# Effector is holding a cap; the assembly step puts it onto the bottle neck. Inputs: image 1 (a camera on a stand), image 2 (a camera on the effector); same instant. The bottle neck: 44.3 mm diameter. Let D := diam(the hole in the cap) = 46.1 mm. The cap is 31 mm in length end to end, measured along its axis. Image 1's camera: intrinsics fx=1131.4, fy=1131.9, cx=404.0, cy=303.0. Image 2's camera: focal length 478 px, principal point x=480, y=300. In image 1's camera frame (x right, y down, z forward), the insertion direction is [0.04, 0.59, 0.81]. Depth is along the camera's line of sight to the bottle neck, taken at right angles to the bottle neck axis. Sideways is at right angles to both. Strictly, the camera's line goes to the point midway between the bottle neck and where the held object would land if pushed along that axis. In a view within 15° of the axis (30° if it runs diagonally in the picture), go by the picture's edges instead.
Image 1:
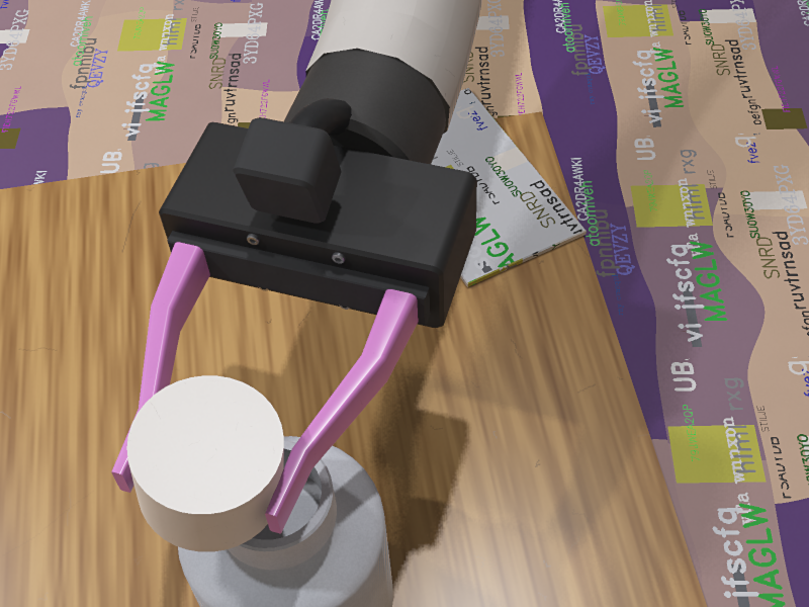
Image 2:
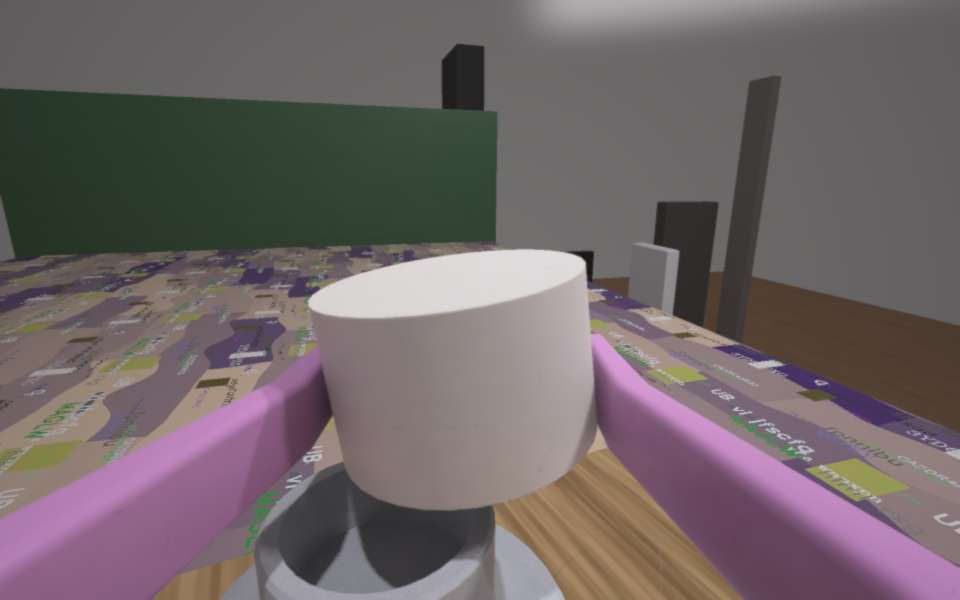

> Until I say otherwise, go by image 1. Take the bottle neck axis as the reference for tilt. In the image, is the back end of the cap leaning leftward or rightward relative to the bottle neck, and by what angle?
Rightward, 6°

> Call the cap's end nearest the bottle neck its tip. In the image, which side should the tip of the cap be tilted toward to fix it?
Right

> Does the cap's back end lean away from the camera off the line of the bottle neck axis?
no

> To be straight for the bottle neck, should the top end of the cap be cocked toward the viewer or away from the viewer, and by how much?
Away from the viewer, 5°

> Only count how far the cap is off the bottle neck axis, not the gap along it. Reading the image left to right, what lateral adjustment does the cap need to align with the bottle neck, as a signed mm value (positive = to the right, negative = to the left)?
+18.8 mm

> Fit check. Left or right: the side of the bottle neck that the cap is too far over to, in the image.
Left

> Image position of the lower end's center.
x=210, y=483

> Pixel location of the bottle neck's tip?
x=271, y=492

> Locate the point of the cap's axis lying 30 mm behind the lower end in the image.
x=206, y=444

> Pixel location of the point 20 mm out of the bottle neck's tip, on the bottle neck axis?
x=263, y=466

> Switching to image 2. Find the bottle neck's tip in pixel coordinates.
x=380, y=514

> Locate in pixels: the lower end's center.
x=470, y=426

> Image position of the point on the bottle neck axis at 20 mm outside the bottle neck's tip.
x=375, y=419

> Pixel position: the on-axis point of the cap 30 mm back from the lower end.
x=449, y=282

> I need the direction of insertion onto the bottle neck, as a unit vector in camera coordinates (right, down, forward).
[-0.01, 0.97, 0.25]

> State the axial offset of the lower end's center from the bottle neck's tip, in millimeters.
14.0 mm

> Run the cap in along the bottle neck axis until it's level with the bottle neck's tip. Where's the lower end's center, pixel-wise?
x=470, y=486

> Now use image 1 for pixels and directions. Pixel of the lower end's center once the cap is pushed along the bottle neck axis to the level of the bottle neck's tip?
x=217, y=502
